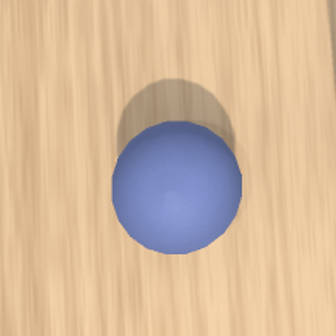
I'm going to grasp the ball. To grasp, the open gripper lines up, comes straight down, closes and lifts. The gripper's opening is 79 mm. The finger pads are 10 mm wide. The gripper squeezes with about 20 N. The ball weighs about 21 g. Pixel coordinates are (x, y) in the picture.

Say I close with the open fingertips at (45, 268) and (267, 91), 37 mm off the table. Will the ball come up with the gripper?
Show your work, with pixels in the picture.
Way in: clear.
The fingers overlap it by 3 mm from their tips.
They meet a corner or a slope.
That's too steep for friction to hold.
Answer: No
